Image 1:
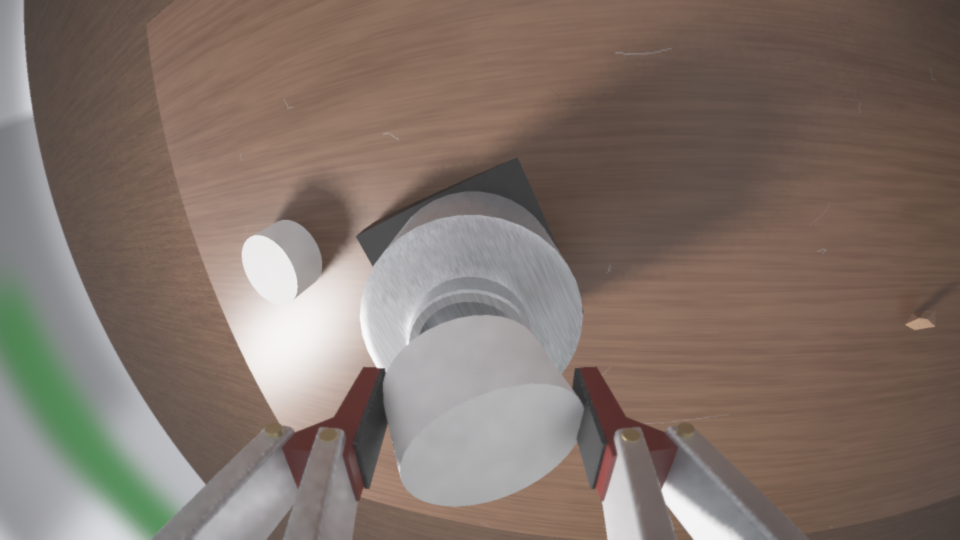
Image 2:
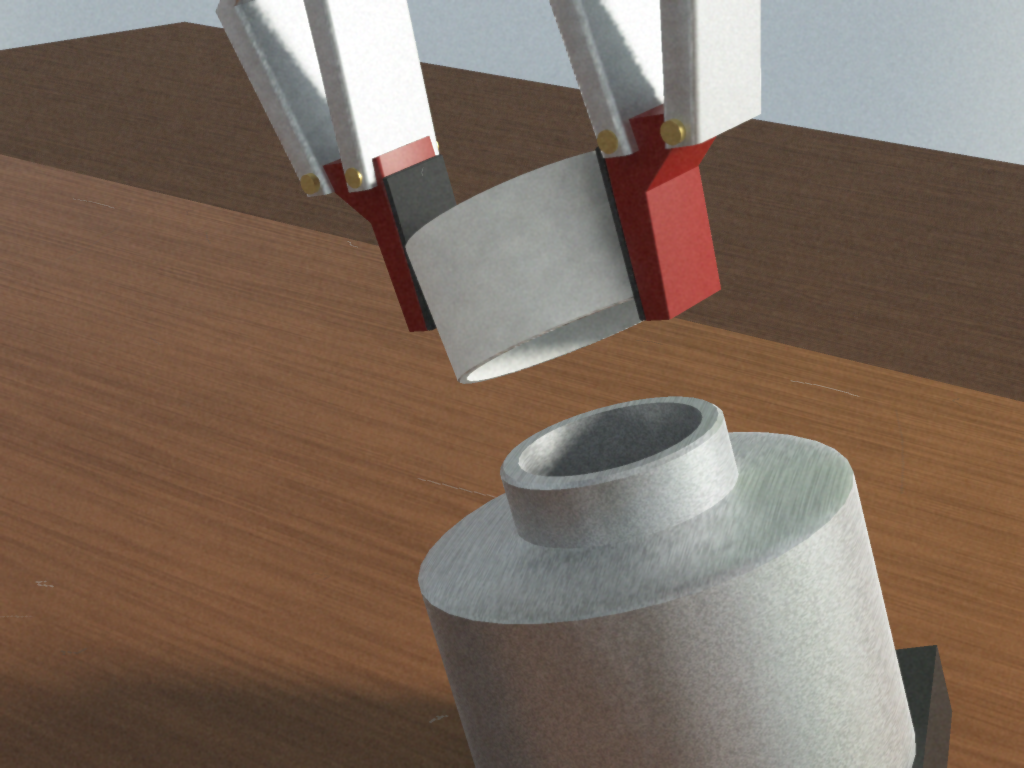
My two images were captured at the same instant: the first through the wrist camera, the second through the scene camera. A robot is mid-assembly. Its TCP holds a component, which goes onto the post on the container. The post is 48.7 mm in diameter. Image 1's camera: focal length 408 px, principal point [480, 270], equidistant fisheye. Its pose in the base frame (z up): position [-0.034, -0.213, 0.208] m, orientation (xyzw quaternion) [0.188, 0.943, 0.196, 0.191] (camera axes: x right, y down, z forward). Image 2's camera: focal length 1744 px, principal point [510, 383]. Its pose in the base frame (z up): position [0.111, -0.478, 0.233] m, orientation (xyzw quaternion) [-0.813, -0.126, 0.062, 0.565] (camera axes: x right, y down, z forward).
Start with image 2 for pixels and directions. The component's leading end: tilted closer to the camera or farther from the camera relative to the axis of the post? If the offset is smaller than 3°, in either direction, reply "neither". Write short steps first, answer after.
If it were straight, the component would be seen about 76° from end-on
It's seen about 96° from end-on
Its back end leans 96 - 76 = 20° farther from the camera, so its leading end points closer to the camera
So: closer
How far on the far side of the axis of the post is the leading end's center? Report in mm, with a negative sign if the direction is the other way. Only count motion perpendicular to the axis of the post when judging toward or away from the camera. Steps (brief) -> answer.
Image 2: leading end at [581, 334], post at [609, 438]
Image 1: leading end at [465, 383], post at [469, 349]
Let g be the gap along the axis, d the offset away from image 2's camera, and s the offset to the right in image 2
s ≈ 0.0 mm
In image 2 it looks 22.3 mm out along the axis: 0.95 g + 0.3 d = 22.3
In image 1 it looks -1.0 mm across the axis (right is positive): 0.72 d - 0.69 s = -1.0
Solving: g = 23.9 mm, d = -1.4 mm
So: -1.4
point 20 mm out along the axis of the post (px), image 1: [468, 379]
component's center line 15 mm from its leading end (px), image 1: [480, 416]
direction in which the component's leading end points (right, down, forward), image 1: [-0.32, -0.47, 0.82]
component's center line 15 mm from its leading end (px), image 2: [554, 267]
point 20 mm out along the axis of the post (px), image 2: [585, 349]
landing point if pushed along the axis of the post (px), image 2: [610, 440]
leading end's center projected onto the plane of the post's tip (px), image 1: [467, 347]
